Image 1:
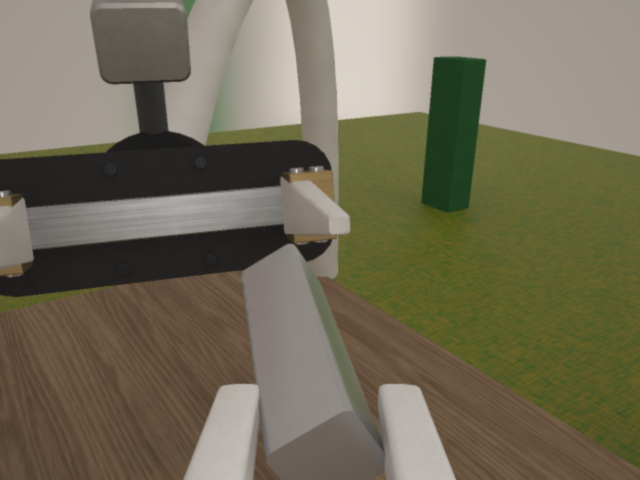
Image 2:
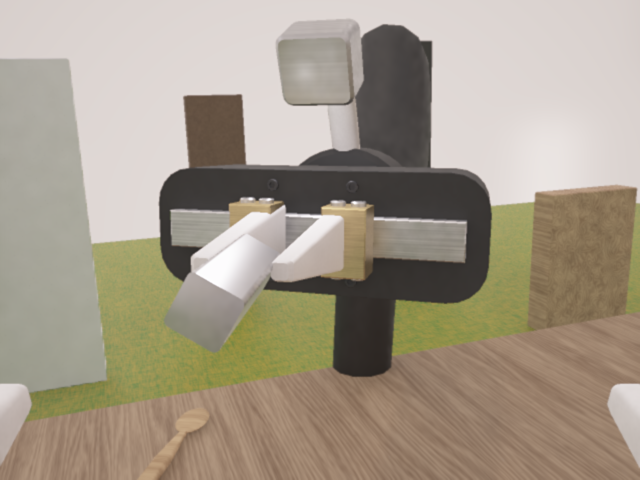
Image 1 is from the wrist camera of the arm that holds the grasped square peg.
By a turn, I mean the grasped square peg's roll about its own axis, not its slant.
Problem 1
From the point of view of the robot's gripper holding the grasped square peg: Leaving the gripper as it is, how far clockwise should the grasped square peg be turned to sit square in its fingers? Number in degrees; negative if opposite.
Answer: 29.5
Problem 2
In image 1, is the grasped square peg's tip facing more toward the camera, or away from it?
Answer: away
